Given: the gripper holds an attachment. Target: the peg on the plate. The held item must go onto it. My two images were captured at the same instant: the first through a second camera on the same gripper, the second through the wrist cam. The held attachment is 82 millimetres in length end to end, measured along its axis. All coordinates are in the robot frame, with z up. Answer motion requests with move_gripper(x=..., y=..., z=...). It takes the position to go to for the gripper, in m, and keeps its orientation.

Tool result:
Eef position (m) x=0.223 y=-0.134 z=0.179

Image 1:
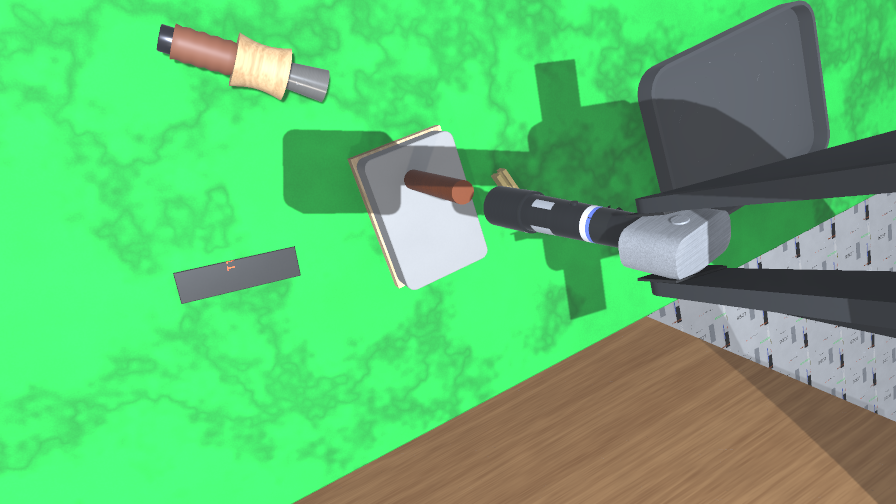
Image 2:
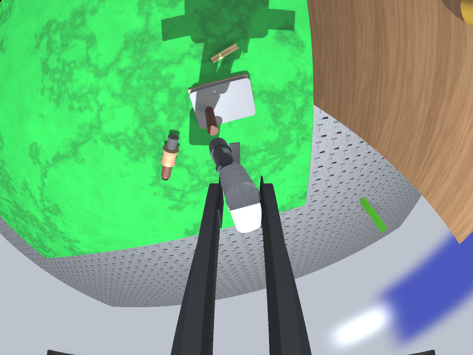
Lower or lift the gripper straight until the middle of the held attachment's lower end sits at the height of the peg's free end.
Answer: move_gripper(x=0.223, y=-0.134, z=0.148)
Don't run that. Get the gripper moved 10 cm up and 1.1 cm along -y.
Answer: move_gripper(x=0.223, y=-0.145, z=0.279)
